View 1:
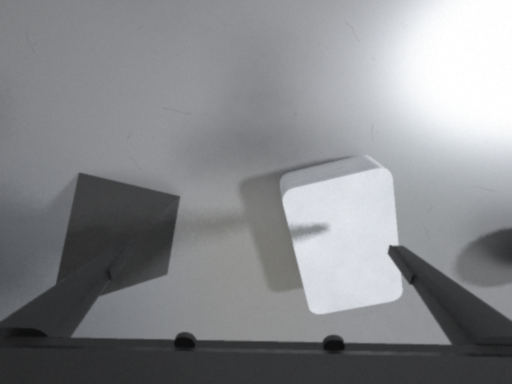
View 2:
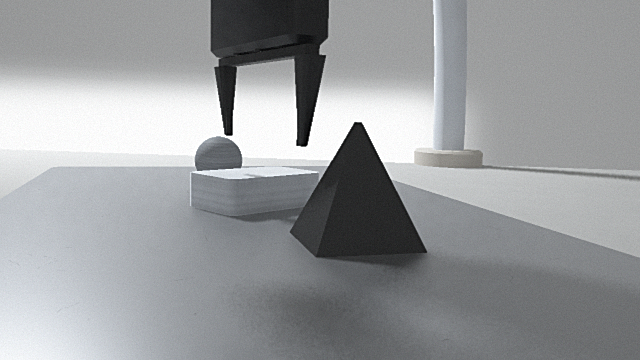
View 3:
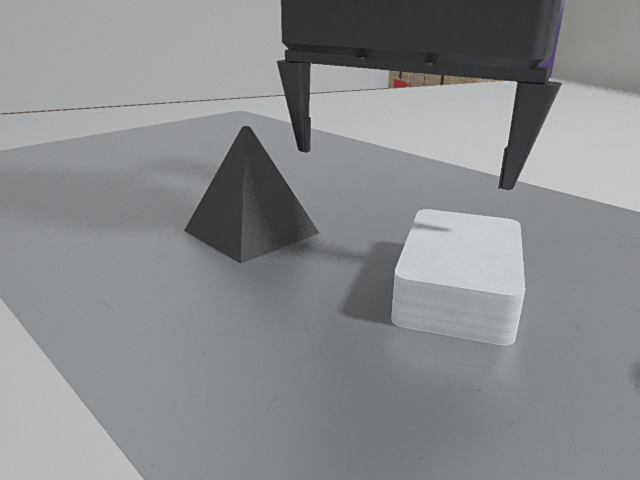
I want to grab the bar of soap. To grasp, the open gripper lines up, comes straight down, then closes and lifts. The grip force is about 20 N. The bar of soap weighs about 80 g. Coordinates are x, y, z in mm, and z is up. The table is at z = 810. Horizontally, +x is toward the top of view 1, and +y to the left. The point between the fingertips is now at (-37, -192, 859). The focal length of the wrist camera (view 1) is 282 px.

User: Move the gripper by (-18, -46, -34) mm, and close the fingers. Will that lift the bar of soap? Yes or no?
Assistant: Yes
